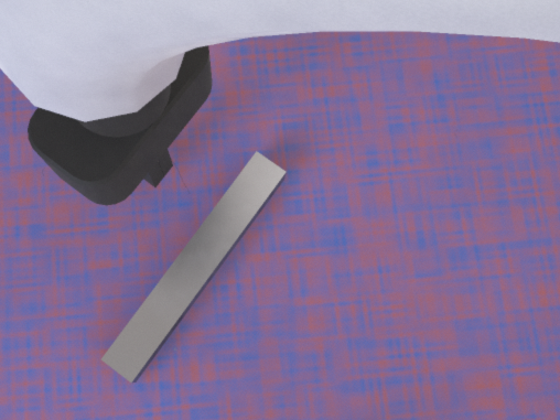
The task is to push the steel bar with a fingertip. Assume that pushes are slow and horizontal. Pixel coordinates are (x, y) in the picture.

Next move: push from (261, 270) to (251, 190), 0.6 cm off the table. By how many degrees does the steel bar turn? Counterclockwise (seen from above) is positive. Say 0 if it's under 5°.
13
